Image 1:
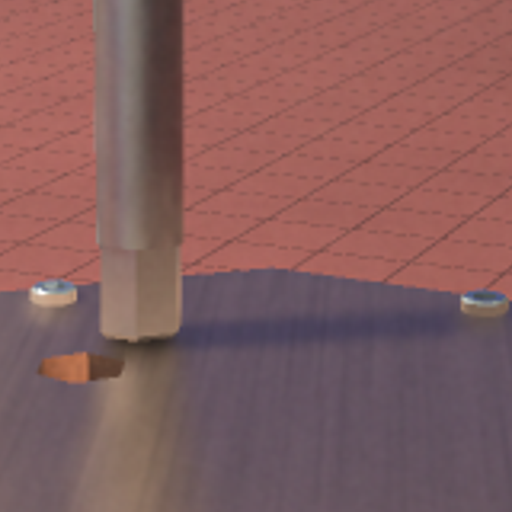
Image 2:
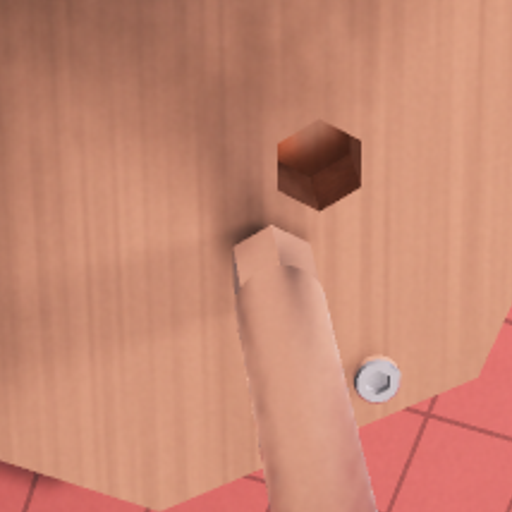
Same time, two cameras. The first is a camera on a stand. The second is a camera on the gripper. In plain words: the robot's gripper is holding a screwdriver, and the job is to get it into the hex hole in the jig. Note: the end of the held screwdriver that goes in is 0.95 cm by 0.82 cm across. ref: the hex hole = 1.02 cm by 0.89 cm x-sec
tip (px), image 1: (141, 333)
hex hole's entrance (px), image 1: (81, 367)
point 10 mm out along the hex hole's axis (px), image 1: (80, 275)
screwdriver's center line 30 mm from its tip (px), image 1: (138, 52)
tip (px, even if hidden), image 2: (271, 262)
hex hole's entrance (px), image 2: (319, 165)
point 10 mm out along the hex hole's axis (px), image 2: (328, 196)
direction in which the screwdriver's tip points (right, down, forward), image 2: [-0.09, -0.55, 0.83]
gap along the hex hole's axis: 1 mm
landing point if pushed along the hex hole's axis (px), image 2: (270, 260)
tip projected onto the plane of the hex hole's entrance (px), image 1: (141, 338)
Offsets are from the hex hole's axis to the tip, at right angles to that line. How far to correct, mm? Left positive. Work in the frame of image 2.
-7 mm
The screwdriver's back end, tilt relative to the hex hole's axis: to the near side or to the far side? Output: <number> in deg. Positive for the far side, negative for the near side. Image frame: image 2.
6
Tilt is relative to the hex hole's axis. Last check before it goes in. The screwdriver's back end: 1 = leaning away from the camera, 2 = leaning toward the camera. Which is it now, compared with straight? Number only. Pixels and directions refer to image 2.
1
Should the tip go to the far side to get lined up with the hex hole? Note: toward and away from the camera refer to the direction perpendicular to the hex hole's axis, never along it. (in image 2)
no
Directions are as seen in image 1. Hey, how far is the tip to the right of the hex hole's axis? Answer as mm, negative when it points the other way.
6
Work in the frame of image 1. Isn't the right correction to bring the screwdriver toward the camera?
Yes
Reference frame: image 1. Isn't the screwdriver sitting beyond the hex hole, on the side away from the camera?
Yes
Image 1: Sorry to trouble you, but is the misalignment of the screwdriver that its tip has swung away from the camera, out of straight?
No
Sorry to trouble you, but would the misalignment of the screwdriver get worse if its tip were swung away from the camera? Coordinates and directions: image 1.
No
